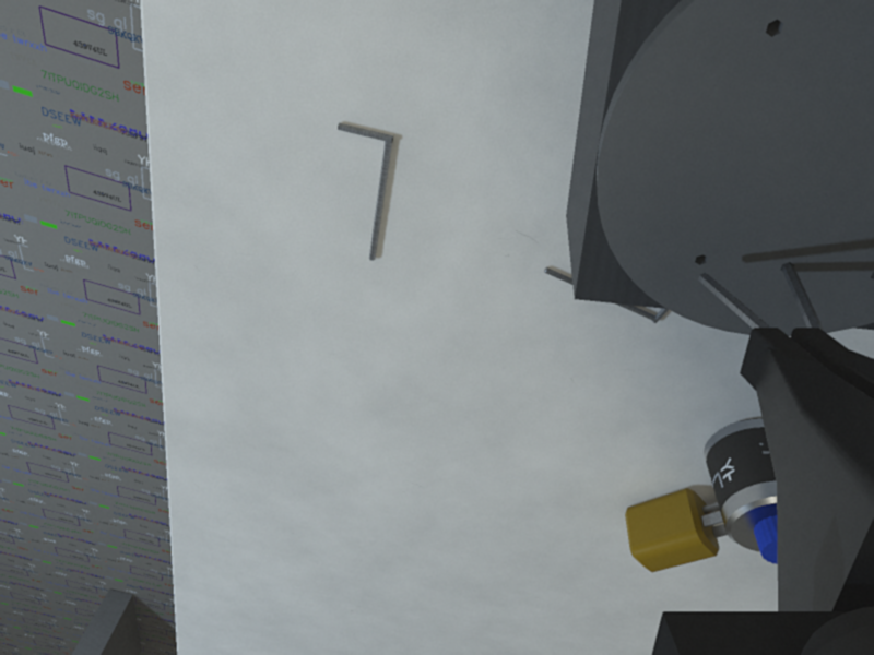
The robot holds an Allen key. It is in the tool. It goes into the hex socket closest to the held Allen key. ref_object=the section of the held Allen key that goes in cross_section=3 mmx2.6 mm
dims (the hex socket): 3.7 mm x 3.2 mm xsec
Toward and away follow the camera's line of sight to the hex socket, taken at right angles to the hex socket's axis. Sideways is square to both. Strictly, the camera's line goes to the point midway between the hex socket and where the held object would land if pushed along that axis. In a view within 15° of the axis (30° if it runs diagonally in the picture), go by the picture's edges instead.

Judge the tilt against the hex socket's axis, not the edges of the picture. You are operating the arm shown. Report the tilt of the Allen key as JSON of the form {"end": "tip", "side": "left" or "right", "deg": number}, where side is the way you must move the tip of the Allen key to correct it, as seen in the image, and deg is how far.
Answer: {"end": "tip", "side": "right", "deg": 17}
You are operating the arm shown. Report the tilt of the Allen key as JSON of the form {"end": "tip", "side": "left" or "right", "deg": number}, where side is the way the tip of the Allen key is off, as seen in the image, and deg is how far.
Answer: {"end": "tip", "side": "left", "deg": 17}
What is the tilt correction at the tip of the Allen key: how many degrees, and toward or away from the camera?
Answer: 7° toward the camera
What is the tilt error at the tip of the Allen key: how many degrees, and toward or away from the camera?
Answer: 7° away from the camera
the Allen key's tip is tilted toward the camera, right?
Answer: no
